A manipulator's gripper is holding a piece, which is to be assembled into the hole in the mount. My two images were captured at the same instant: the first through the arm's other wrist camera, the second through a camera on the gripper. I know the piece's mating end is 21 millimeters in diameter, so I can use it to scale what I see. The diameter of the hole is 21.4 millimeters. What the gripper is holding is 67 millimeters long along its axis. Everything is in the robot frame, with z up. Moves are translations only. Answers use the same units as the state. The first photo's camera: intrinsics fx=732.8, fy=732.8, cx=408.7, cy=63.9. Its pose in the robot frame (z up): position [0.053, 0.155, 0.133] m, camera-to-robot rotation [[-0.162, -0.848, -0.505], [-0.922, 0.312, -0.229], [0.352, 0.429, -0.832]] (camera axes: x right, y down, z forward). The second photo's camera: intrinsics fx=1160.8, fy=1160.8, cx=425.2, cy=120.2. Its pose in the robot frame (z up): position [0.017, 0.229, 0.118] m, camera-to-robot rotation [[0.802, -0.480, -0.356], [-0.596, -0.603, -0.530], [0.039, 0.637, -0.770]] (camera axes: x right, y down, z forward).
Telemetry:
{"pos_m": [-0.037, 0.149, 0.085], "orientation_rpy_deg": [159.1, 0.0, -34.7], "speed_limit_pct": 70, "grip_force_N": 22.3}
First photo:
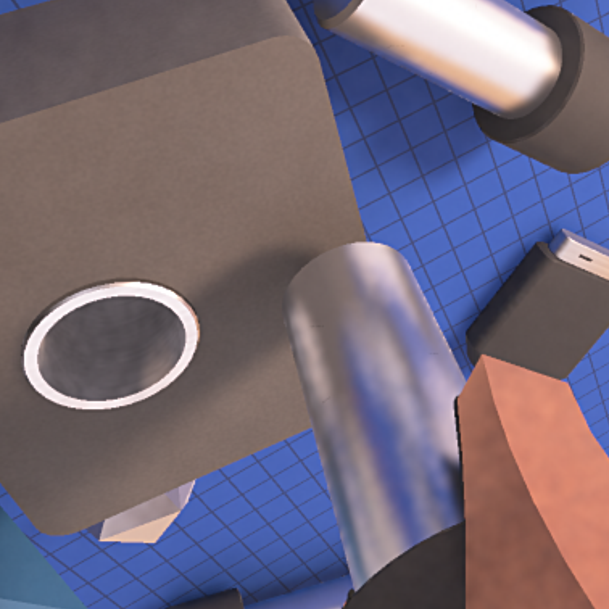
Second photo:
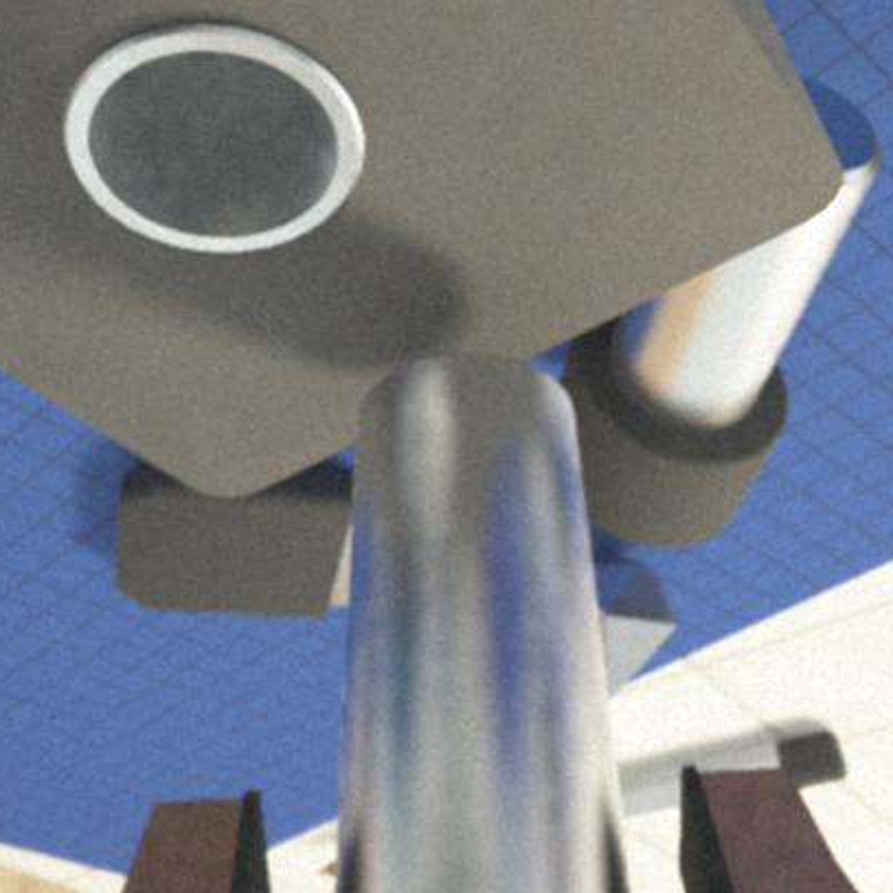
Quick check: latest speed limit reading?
70%
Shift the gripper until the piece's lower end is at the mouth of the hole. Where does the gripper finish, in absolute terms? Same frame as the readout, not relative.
[-0.037, 0.185, 0.078]
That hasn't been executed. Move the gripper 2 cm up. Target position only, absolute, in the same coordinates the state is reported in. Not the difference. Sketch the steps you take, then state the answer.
Now at [-0.037, 0.149, 0.085]
Move by [0.000, 0.000, 0.020]
x: -0.037 + 0.000 = -0.037
y: 0.149 + 0.000 = 0.149
z: 0.085 + 0.020 = 0.105
Answer: [-0.037, 0.149, 0.105]
